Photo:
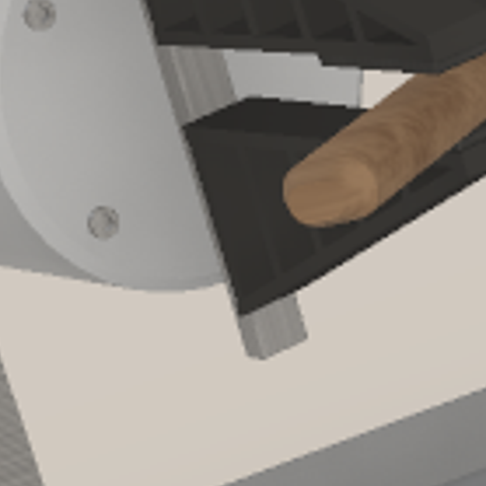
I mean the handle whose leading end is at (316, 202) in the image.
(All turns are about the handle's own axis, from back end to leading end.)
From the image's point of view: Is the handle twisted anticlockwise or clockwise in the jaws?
Anticlockwise
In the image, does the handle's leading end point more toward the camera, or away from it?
Toward
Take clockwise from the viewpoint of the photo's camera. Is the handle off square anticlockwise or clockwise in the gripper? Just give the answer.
Anticlockwise
